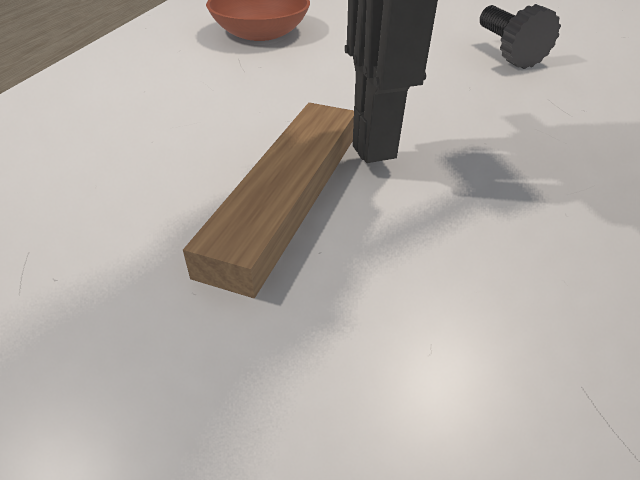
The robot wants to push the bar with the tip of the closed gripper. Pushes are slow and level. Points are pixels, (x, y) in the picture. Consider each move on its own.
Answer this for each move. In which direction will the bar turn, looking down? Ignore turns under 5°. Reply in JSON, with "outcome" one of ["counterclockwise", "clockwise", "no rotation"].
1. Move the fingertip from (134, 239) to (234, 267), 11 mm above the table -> {"outcome": "counterclockwise"}
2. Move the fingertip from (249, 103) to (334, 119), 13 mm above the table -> {"outcome": "clockwise"}
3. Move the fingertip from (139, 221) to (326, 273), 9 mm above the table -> {"outcome": "counterclockwise"}
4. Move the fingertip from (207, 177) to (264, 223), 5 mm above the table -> {"outcome": "counterclockwise"}
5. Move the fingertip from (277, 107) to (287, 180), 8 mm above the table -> {"outcome": "clockwise"}
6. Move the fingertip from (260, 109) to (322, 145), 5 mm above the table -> {"outcome": "clockwise"}
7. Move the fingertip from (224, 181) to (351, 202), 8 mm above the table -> {"outcome": "counterclockwise"}
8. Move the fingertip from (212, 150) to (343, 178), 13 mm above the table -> {"outcome": "clockwise"}
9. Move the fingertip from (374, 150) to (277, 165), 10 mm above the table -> {"outcome": "counterclockwise"}
